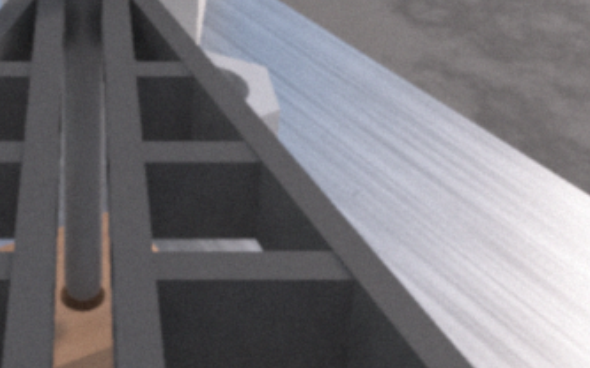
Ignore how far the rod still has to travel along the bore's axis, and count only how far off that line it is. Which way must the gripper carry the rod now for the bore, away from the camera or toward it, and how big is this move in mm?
Away from the camera, 2.1 mm.
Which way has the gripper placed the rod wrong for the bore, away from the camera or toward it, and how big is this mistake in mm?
Toward the camera, 2.1 mm.
